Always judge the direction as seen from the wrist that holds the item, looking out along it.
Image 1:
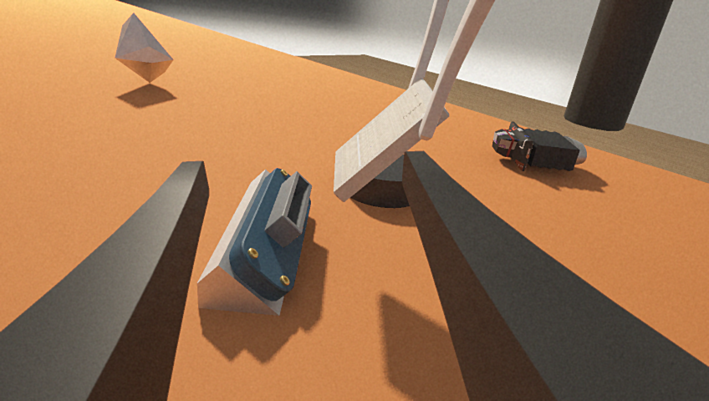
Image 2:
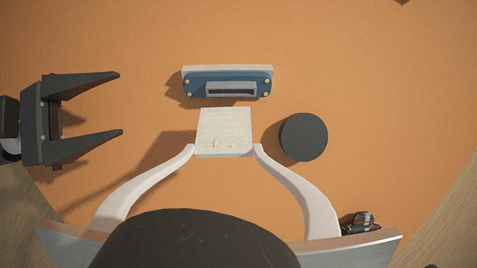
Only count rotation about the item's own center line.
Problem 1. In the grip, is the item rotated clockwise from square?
no
